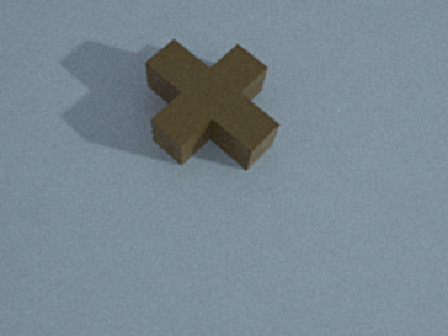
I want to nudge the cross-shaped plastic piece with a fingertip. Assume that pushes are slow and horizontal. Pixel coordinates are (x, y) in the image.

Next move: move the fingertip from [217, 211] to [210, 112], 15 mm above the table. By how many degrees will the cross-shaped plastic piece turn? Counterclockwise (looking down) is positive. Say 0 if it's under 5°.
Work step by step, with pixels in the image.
In the image, it goes mostly up.
The center of mass is at [209, 104].
The push's line passes through the center of mass.
Pushing up, through the center of mass, slides it with almost no turn.
Answer: 0
